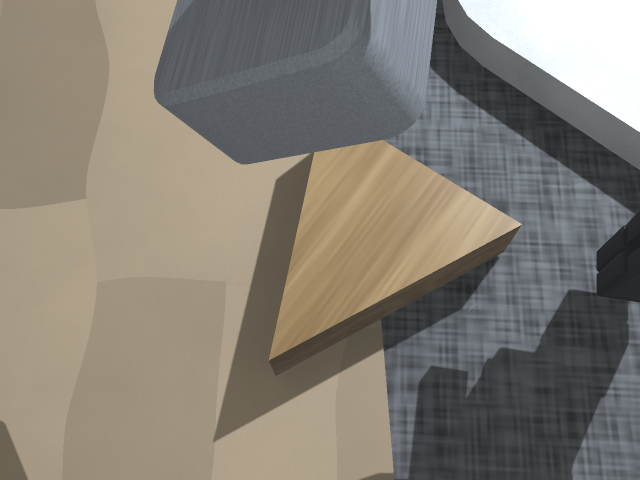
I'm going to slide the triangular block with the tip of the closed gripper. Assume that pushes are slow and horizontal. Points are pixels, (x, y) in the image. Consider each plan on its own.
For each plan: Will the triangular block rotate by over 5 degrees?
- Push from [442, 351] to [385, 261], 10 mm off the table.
No
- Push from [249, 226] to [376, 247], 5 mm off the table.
No
